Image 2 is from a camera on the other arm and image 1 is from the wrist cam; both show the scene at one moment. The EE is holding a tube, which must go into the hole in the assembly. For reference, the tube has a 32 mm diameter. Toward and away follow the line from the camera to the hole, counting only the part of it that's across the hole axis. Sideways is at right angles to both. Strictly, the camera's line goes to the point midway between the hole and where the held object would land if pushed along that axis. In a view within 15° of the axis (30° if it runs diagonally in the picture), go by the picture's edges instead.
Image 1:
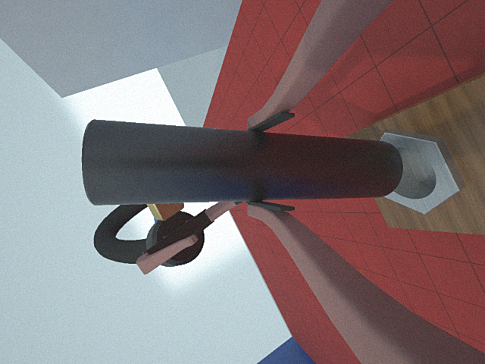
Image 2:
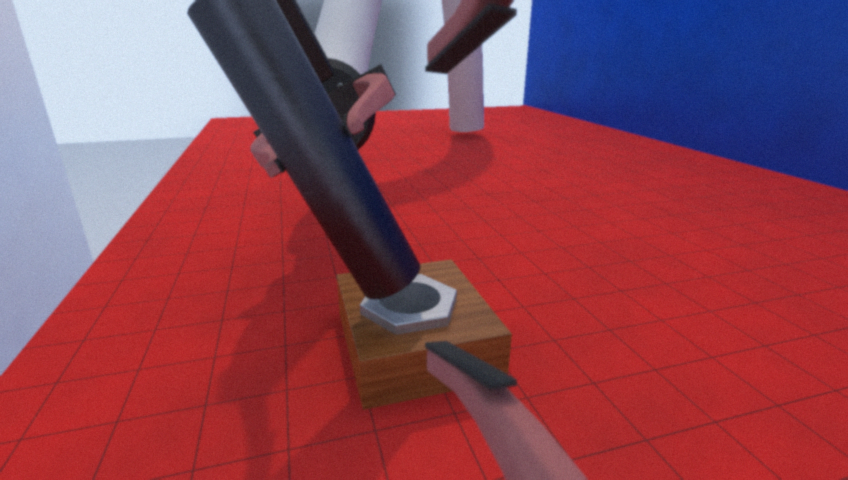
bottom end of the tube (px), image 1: (376, 169)
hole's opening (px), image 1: (404, 173)
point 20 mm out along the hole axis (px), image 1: (380, 189)
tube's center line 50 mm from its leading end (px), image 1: (300, 167)
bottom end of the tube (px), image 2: (391, 278)
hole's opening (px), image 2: (409, 296)
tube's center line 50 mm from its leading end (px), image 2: (342, 193)
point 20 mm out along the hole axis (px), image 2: (409, 262)
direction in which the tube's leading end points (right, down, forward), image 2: [0.43, 0.81, 0.39]
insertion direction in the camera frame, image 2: [0.00, 0.92, 0.39]
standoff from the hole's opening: 14 mm
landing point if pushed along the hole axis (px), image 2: (392, 302)
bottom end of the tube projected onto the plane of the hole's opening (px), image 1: (392, 159)

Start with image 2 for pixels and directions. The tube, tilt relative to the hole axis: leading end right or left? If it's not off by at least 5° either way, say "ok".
right

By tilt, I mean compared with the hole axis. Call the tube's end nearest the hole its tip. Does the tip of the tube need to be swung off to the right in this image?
No.

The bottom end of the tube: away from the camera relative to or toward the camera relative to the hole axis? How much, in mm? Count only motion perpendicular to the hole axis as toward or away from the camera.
toward, 5 mm

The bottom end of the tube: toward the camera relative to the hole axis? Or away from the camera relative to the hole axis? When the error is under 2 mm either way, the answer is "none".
toward

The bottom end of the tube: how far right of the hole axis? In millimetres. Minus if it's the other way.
-9

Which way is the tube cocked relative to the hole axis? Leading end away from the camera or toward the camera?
away

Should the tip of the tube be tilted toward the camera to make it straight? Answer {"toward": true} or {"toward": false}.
{"toward": true}
